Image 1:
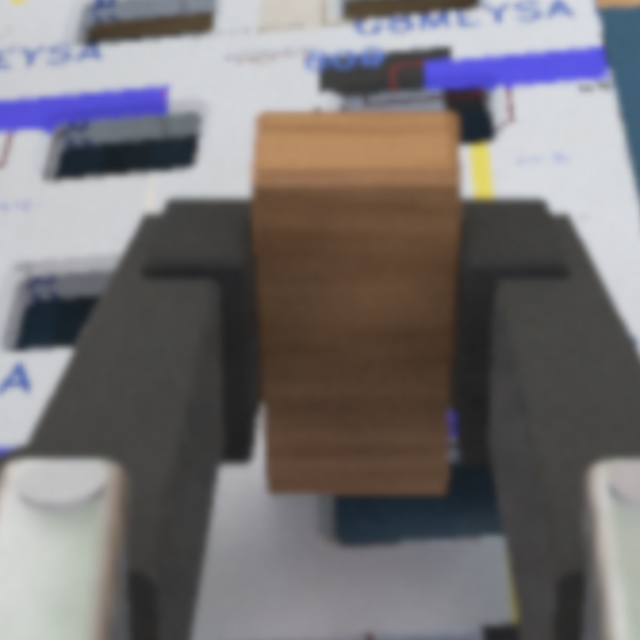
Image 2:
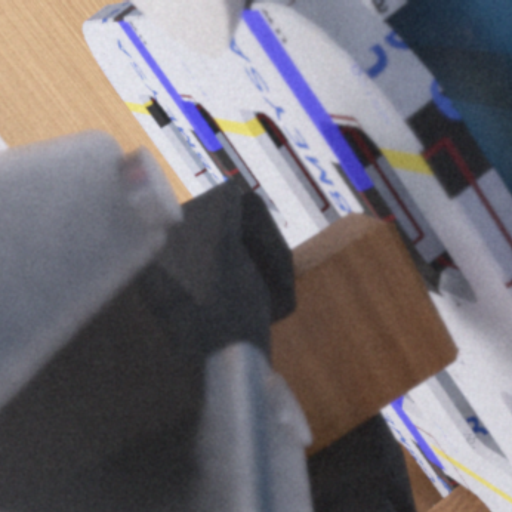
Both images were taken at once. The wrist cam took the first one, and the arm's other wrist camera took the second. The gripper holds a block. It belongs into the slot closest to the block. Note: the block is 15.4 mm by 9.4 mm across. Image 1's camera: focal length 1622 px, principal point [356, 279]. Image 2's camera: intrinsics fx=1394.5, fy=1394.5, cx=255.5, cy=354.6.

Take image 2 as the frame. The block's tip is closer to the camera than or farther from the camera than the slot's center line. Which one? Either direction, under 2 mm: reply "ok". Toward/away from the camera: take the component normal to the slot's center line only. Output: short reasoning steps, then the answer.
Image 2: tip at [411, 280], slot at [396, 211]
Image 1: tip at [356, 461], slot at [432, 479]
Let g be the gap along the axis, d the offset away from image 2's camera, and s the offset downward in image 2
s ≈ 5.9 mm
In image 2 it looks 3.0 mm out along the axis: 0.97 g + 0.24 d - 0.01 s = 3.0
In image 1 it looks 2.2 mm out along the axis: 0.67 g + 0.71 d - 0.22 s = 2.2
Solving: g = 2.5 mm, d = 2.5 mm
Answer: Farther
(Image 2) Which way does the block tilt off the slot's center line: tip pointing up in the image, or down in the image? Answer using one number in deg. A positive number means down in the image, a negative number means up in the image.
6
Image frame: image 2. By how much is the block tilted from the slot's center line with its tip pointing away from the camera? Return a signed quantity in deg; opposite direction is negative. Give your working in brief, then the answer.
If it were straight, the block would be seen about 77° from end-on
It's seen about 77° from end-on
Its tail end leans 77 - 77 = 0°
Answer: 0
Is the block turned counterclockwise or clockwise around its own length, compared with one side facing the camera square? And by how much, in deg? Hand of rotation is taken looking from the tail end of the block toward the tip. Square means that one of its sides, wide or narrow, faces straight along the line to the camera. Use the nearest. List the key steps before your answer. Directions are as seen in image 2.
Across its tip, its midline runs from [377, 216] to [443, 341]
Square to the camera, that would run from [370, 217] to [451, 343]
So it's rolled about 20° clockwise
Answer: 20° clockwise
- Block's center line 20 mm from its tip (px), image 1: [356, 284]
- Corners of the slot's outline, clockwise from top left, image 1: [331, 437], [529, 422], [541, 524], [330, 539]
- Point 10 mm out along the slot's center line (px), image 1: [423, 398]
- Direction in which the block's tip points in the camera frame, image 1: [0.00, 0.77, 0.64]
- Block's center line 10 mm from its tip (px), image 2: [323, 336]
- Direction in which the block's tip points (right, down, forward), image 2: [0.84, -0.53, 0.11]
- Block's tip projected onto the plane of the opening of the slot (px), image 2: [430, 264]
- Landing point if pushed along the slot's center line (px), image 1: [359, 480]
